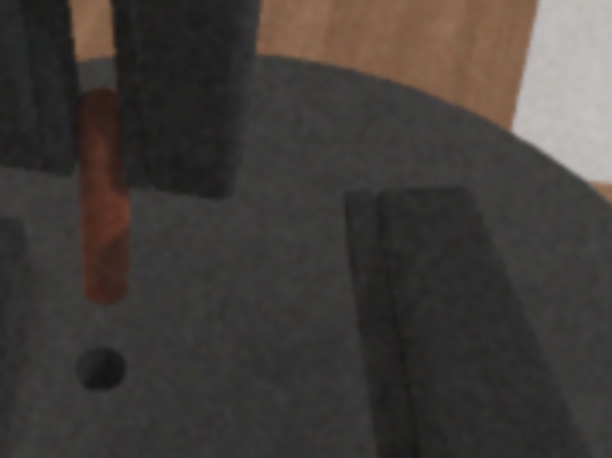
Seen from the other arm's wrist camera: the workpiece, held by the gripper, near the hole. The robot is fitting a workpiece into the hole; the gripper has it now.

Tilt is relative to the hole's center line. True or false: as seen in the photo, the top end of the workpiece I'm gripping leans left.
False
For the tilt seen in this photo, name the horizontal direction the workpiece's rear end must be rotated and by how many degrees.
Left, 3°
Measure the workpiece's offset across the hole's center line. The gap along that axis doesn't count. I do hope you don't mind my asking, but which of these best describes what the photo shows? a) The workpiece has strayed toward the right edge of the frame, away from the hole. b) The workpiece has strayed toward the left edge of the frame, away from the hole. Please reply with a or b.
a
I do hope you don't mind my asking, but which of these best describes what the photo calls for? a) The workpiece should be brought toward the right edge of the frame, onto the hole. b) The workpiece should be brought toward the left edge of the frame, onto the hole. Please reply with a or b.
b
